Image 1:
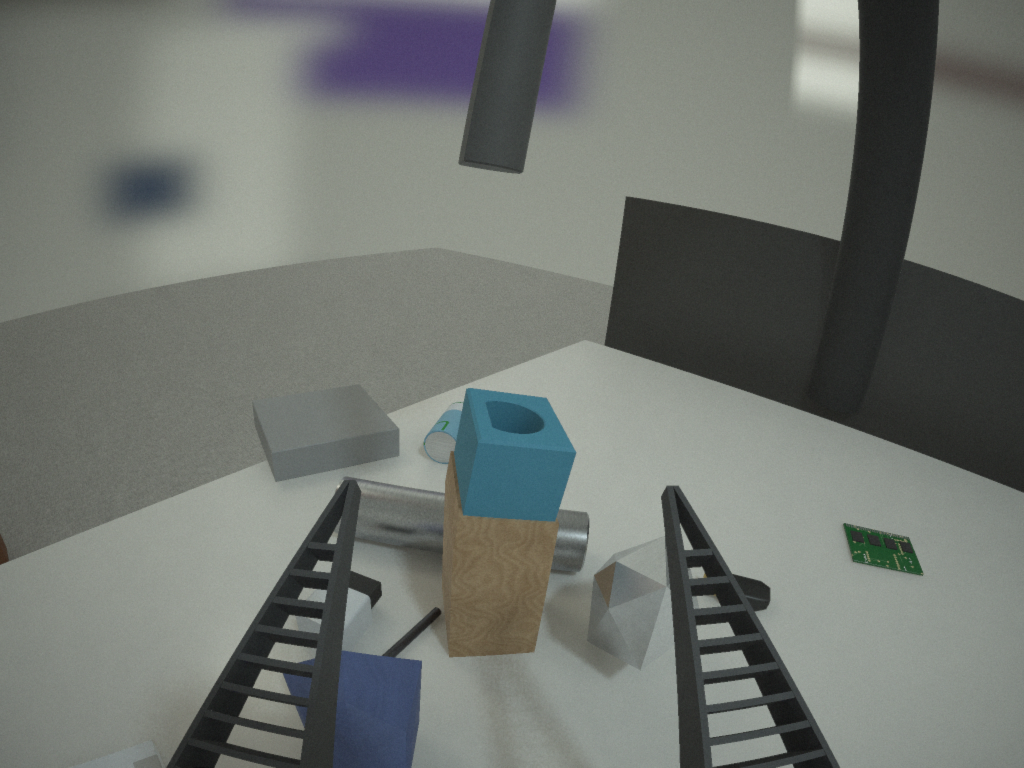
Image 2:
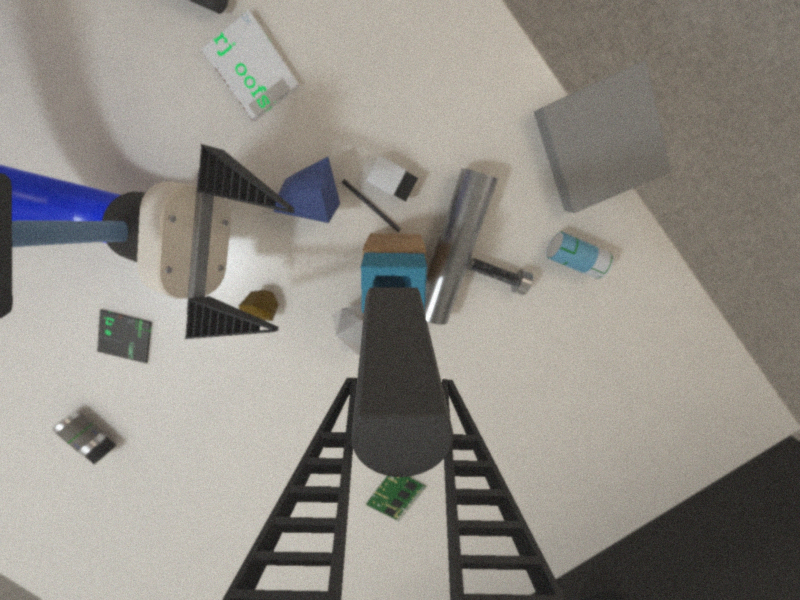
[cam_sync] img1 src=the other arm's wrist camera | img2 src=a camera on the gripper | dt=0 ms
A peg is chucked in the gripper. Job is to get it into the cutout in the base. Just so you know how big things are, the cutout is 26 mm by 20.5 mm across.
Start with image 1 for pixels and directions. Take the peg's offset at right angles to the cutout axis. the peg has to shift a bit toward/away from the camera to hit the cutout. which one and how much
away, 3.3 mm
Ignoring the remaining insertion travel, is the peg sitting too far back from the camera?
No.
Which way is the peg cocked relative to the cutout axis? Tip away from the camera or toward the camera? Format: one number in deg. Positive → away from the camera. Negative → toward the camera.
-1.9
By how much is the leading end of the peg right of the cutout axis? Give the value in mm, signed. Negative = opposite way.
-25.9
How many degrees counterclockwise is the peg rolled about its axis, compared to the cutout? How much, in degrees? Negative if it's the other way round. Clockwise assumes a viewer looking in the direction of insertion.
0.2
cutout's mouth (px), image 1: [509, 415]
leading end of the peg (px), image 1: [483, 166]
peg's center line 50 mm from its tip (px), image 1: [511, 21]
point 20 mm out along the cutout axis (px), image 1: [521, 364]
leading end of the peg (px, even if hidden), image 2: [393, 301]
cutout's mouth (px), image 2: [392, 286]
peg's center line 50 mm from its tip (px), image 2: [397, 360]
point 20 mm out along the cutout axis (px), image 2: [391, 298]
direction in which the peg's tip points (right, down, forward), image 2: [-0.04, -0.38, 0.92]
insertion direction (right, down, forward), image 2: [0.00, -0.41, 0.91]
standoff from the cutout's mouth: 82.8 mm
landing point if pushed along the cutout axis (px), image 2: [395, 248]
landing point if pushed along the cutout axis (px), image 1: [437, 405]
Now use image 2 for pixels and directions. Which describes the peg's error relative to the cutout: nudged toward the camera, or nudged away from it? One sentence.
It's nudged toward the camera.
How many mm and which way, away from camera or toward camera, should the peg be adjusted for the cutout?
26.1 mm away from the camera.
